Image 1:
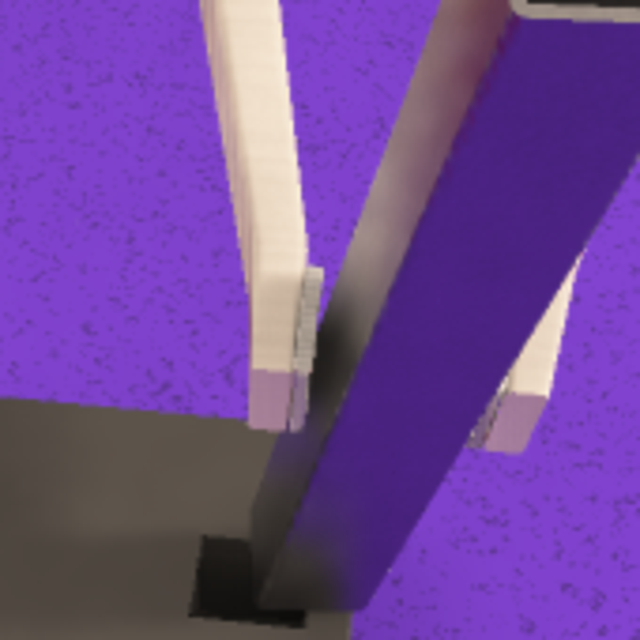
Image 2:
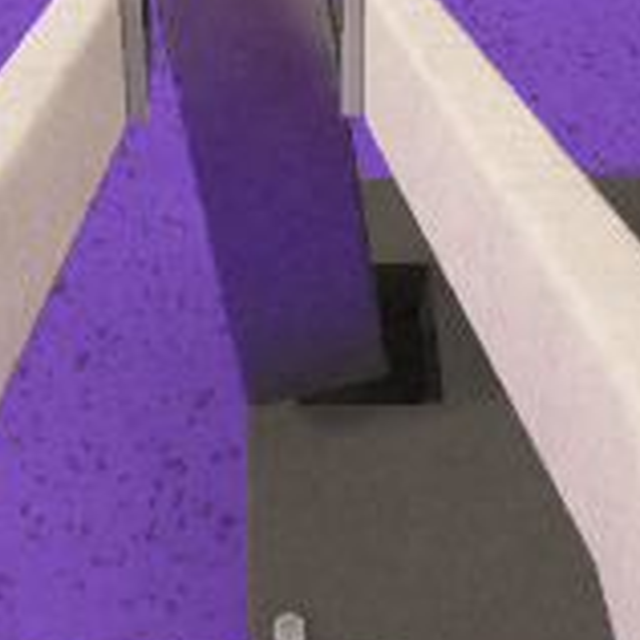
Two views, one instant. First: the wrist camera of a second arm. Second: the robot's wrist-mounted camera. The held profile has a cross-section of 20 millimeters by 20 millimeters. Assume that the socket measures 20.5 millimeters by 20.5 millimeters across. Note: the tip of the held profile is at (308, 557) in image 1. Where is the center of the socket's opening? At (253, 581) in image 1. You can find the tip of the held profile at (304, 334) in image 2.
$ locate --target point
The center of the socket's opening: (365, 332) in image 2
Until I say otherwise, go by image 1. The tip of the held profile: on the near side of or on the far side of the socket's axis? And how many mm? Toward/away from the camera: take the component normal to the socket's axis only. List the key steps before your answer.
Image 1: tip at (308, 557), socket at (253, 581)
Image 2: tip at (304, 334), socket at (365, 332)
Let g be the gap along the axis, d the offset away from image 1's camera, and s the offset to the right in image 1
s ≈ 9.1 mm
In image 1 it looks 4.9 mm out along the axis: 0.7 g + 0.71 d - 0.02 s = 4.9
In image 2 it looks -1.6 mm out along the axis: 0.38 g - 0.91 d - 0.17 s = -1.6
Solving: g = 5.1 mm, d = 2.2 mm
Answer: 2.2 mm to the far side

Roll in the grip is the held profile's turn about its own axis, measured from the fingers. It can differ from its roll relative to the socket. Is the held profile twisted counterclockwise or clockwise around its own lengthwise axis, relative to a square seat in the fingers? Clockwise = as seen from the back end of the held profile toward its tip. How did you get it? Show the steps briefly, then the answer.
Across its tip, its midline runs from (251, 556) to (364, 559)
Square in the fingers, that would run from (251, 548) to (364, 567)
So it's rolled about 9° counterclockwise
Answer: Counterclockwise

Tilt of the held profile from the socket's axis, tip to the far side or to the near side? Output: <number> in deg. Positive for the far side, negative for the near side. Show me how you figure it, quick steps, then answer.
If it were straight, the held profile would be seen about 46° from end-on
It's seen about 28° from end-on
Its back end leans 46 - 28 = 18° to the near side, so its tip points to the far side
Answer: +18

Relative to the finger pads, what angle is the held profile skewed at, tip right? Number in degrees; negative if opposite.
-8

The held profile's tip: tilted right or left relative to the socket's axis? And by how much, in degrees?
8° left

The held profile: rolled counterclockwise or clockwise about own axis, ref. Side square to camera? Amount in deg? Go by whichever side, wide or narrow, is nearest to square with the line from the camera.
26° counterclockwise

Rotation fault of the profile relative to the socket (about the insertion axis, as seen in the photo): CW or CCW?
CCW

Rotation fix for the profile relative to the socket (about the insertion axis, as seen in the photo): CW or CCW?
CW
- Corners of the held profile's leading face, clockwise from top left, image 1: (249, 504), (361, 507), (367, 612), (253, 609)
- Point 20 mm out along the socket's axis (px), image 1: (262, 496)
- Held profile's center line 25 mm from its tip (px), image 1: (340, 490)
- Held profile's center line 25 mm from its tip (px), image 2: (279, 204)
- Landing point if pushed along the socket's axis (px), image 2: (303, 347)
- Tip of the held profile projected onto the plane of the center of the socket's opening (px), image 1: (305, 578)

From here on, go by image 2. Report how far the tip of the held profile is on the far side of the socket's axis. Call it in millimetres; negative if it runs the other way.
-3.4

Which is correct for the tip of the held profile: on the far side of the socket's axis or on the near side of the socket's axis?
Near side
